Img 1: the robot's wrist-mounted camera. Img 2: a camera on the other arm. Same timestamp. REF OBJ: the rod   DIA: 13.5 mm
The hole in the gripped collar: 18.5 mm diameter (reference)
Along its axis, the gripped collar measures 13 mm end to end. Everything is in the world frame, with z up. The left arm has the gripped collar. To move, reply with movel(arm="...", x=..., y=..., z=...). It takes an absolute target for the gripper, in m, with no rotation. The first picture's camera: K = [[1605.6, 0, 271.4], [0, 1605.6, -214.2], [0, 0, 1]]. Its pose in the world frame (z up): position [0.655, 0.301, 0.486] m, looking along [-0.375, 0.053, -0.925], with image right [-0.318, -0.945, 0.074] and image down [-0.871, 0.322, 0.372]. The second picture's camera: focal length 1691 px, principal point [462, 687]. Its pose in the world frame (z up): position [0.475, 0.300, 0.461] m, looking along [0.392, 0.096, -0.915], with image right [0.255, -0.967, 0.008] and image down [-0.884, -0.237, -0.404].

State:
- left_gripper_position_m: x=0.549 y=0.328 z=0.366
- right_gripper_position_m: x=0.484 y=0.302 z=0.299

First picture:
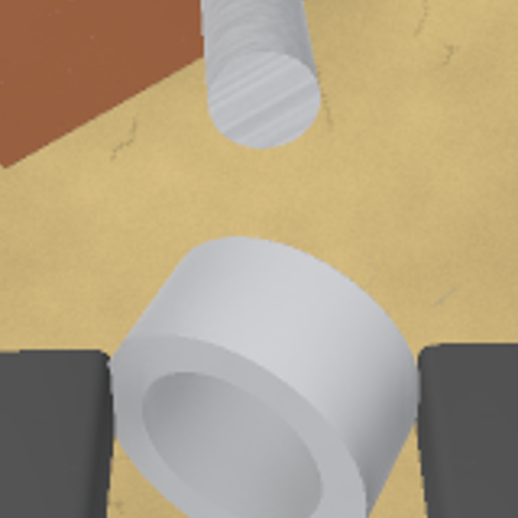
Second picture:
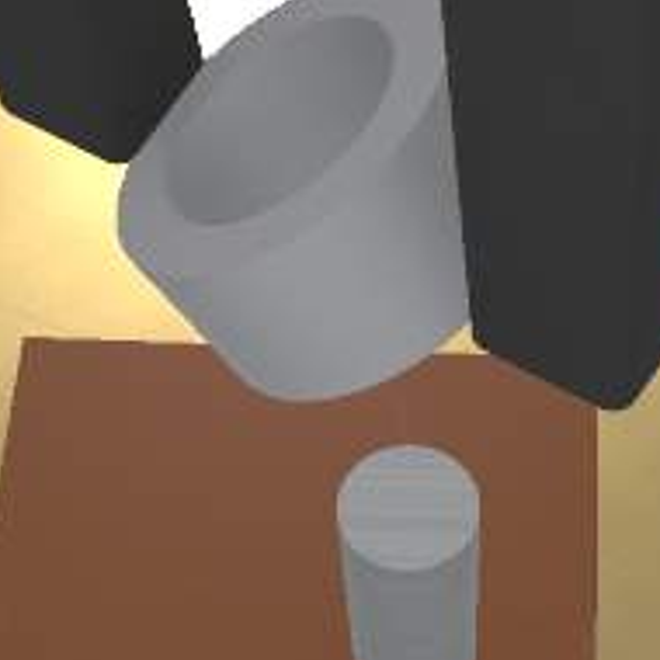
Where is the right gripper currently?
x=0.484 y=0.302 z=0.299

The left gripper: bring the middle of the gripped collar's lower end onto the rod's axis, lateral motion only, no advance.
movel(arm="left", x=0.551, y=0.327, z=0.366)

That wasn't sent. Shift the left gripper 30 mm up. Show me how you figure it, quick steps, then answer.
Now at x=0.549 y=0.328 z=0.366
Move by x=0.000 y=0.000 z=0.030
x: 0.549 + 0.000 = 0.549
y: 0.328 + 0.000 = 0.328
z: 0.366 + 0.030 = 0.396
Answer: movel(arm="left", x=0.549, y=0.328, z=0.396)
